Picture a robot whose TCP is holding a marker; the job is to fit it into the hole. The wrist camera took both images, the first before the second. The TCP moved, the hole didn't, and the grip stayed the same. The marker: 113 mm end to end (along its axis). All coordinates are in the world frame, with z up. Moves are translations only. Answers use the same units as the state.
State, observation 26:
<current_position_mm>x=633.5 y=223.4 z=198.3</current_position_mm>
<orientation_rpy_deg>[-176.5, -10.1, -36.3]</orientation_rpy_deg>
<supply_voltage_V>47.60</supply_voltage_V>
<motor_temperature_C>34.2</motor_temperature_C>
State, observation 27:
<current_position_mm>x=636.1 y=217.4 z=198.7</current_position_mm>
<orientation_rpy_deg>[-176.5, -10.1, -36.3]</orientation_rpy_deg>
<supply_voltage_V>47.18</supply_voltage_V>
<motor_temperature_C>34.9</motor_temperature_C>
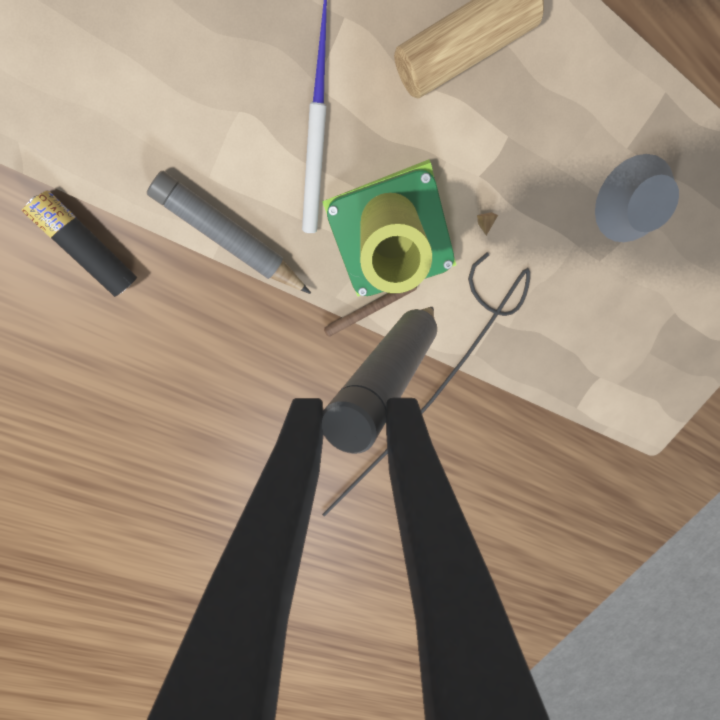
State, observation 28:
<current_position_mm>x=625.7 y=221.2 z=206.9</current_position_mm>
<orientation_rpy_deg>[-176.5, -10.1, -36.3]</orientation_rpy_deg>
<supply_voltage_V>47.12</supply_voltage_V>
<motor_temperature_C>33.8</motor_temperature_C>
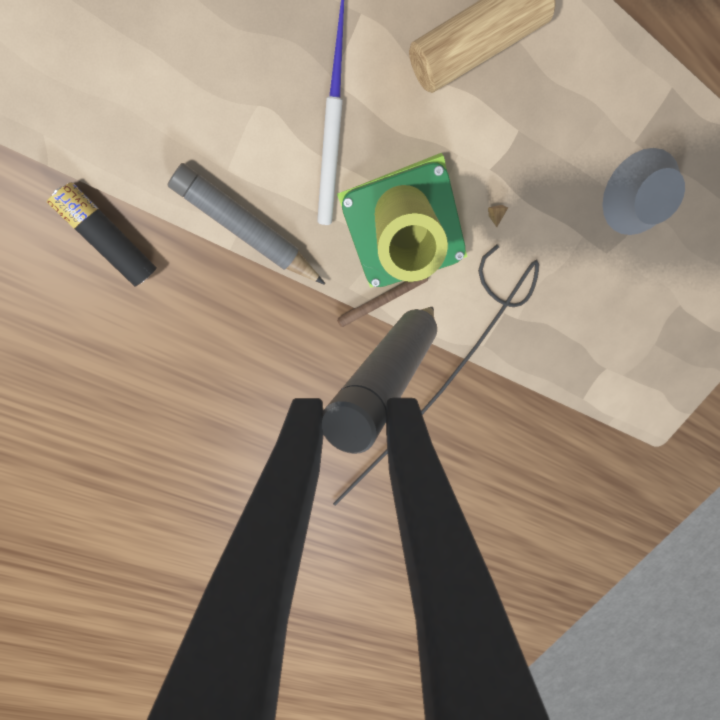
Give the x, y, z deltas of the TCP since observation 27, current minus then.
x=-10.4 y=3.8 z=8.2
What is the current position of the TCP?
x=625.7 y=221.2 z=206.9
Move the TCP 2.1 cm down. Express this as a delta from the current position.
x=0.0 y=0.0 z=-21.0
